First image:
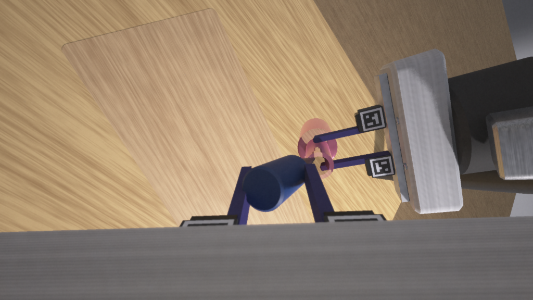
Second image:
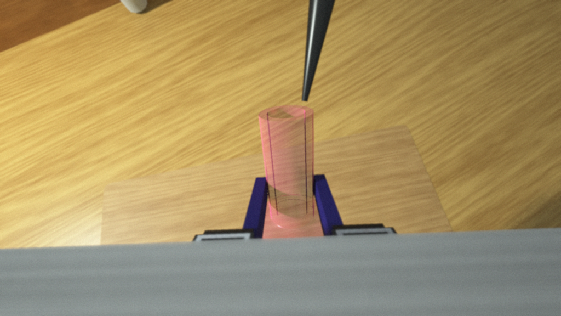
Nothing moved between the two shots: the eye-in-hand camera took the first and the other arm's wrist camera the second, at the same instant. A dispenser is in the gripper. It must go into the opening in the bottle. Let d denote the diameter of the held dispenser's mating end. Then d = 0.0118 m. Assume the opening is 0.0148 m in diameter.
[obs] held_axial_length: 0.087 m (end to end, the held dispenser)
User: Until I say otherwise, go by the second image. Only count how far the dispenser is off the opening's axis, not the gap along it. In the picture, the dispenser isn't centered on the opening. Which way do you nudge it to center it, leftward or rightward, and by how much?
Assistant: Leftward, 7.3 mm
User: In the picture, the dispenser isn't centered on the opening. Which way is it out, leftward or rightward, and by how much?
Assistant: Rightward, 7.3 mm
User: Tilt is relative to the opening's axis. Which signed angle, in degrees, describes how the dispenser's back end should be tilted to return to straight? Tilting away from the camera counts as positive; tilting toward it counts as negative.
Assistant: -11°
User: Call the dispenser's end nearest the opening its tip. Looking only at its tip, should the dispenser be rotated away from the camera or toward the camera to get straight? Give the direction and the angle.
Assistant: Away from the camera, 11°
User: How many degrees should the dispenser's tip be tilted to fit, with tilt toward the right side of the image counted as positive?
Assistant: 12°
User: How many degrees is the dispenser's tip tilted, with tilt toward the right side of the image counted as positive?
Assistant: -12°
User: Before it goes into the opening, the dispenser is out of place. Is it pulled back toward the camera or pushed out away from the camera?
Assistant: Pushed out
